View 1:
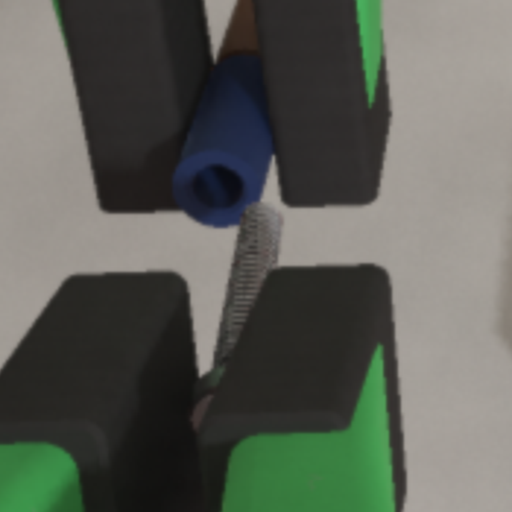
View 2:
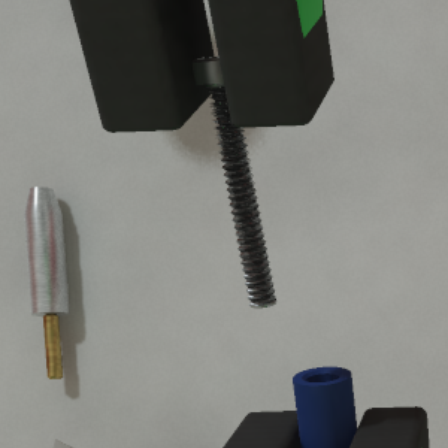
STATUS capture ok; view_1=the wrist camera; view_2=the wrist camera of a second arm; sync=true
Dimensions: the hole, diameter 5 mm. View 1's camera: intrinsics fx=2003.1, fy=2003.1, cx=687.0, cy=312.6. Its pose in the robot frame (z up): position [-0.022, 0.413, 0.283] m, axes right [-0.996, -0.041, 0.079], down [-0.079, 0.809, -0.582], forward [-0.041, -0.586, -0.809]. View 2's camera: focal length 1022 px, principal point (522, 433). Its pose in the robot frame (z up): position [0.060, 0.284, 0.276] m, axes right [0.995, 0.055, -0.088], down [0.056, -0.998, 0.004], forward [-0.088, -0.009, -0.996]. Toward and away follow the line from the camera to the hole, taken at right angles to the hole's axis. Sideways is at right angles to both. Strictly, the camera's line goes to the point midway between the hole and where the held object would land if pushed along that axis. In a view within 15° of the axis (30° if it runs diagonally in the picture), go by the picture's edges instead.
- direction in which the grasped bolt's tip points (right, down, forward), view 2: [0.09, 0.92, 0.39]
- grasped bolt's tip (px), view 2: (263, 304)
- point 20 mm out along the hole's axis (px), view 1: (183, 297)
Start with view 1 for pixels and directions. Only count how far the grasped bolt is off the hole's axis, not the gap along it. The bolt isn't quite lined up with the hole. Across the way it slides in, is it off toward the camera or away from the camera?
toward
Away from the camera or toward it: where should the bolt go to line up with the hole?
Away from it
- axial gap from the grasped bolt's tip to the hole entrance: 12 mm
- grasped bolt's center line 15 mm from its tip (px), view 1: (247, 303)
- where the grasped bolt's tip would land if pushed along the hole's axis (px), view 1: (278, 159)
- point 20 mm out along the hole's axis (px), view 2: (306, 241)
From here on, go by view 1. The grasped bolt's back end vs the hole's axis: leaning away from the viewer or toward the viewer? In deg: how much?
toward, 2 degrees
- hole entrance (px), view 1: (216, 189)
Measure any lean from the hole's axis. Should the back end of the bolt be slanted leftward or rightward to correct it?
It should be slanted leftward.
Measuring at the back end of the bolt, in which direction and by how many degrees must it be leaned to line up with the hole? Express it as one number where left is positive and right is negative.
+2°
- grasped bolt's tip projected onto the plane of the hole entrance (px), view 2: (274, 384)
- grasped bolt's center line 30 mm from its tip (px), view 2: (220, 81)
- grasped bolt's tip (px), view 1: (262, 219)
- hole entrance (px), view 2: (322, 375)
